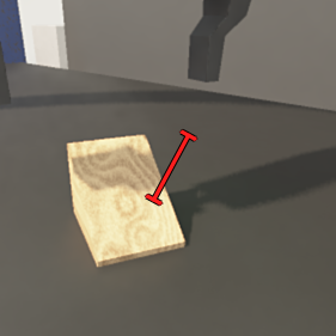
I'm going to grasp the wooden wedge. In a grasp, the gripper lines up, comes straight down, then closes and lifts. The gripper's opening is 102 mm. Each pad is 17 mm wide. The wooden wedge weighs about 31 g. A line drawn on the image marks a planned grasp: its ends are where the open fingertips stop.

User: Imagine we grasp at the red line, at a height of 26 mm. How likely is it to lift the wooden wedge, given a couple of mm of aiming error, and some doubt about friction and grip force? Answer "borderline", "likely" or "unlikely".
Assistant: unlikely
